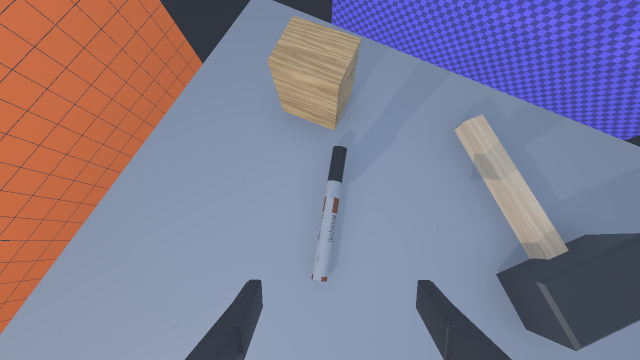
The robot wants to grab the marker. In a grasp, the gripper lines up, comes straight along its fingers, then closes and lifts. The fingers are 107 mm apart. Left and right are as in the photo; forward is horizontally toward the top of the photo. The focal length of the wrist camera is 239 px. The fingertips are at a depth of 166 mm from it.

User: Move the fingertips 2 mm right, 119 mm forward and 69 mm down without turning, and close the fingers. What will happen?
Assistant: It's held firmly, and lifts cleanly.

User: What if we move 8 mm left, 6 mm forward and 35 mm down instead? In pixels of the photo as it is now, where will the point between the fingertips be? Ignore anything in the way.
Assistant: [327, 278]

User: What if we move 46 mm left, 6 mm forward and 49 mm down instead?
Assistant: [284, 275]

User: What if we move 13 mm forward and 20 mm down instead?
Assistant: [337, 271]

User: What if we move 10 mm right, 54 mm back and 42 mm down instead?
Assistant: [349, 356]
